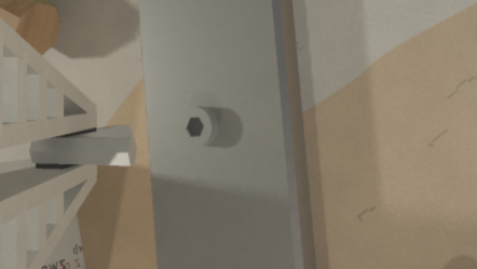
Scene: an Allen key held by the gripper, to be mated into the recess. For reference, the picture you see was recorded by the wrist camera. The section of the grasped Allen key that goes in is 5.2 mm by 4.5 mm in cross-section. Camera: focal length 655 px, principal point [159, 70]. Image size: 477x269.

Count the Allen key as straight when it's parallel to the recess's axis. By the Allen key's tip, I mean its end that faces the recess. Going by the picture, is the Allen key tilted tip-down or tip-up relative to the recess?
tip-up
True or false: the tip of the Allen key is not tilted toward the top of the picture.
False
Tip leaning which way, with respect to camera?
Away from the camera.
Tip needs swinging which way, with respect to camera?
Toward the camera.
